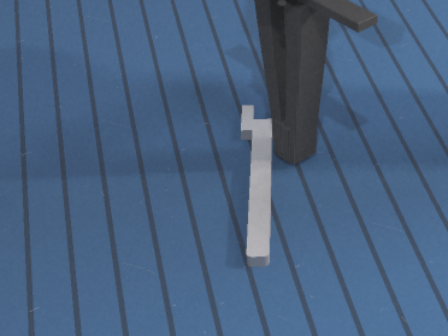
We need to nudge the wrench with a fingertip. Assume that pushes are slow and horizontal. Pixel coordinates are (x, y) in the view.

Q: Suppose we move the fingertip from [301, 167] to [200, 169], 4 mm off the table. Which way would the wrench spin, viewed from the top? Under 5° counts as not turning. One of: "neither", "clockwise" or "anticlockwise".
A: anticlockwise
